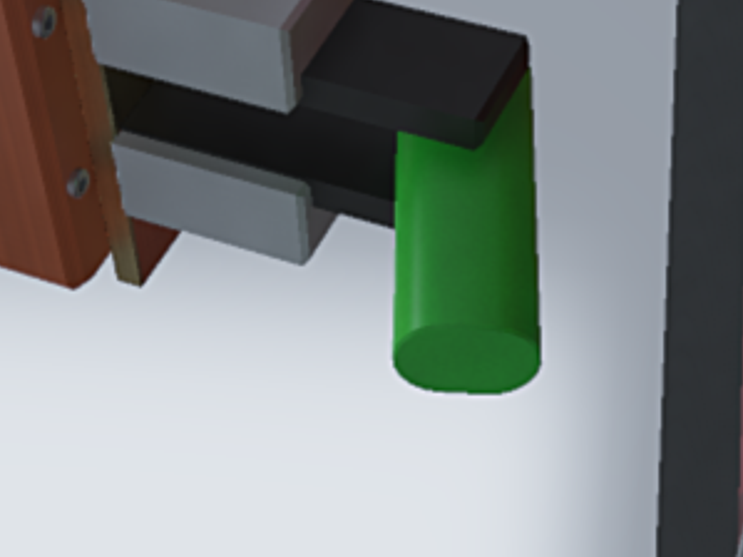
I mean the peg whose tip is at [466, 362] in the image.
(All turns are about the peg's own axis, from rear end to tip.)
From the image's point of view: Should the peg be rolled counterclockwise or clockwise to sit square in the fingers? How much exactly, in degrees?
Counterclockwise, 6°
